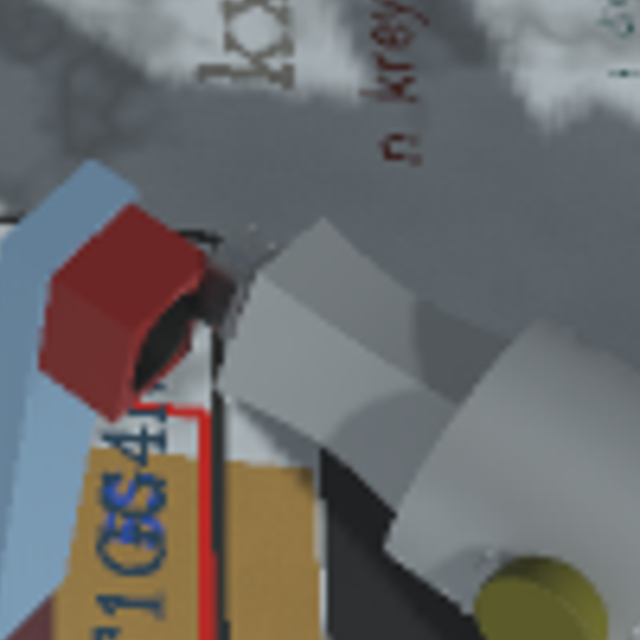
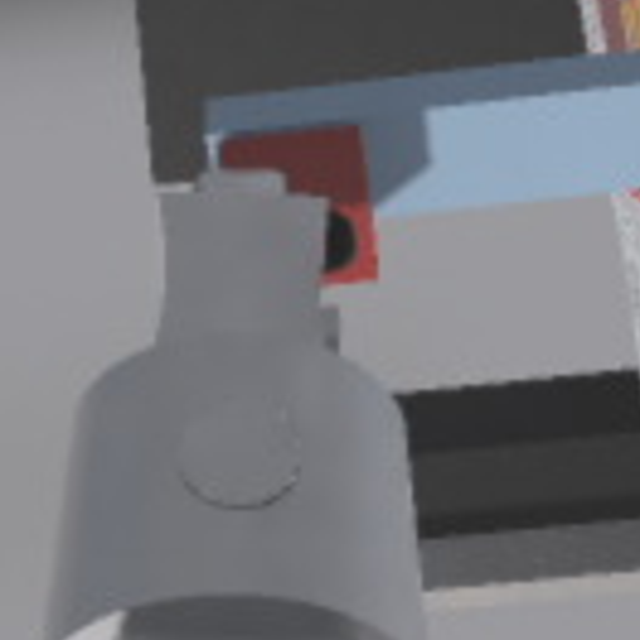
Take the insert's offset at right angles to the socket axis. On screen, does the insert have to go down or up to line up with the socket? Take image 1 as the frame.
Down

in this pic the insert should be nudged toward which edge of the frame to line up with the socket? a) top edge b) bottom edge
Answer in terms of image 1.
b
